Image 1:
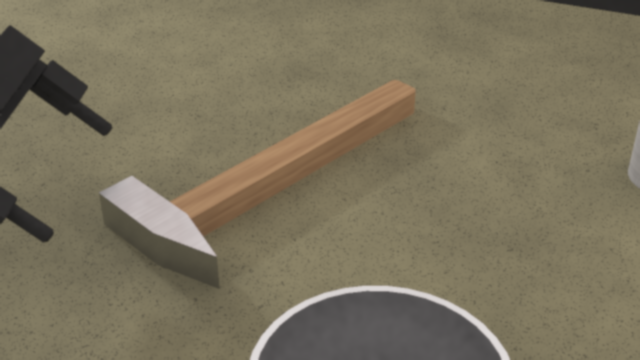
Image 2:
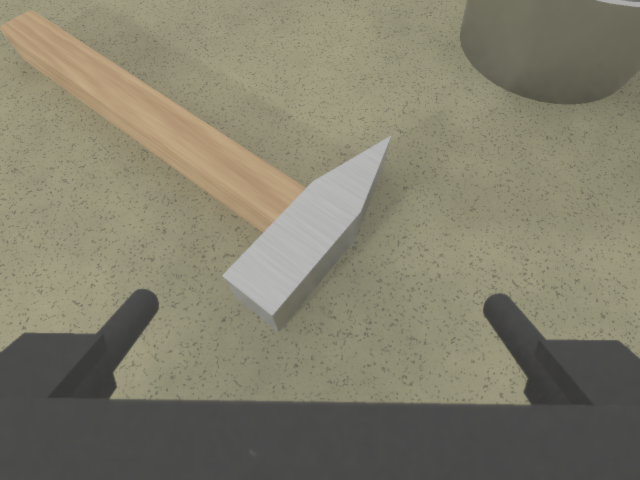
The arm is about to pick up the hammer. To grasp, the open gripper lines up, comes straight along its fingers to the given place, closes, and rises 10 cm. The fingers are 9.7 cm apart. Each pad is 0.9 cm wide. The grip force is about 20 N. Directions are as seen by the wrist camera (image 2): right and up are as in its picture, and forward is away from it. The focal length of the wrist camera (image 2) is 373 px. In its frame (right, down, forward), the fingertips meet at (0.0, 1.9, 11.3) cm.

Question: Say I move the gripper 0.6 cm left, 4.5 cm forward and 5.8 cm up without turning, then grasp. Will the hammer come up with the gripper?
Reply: No
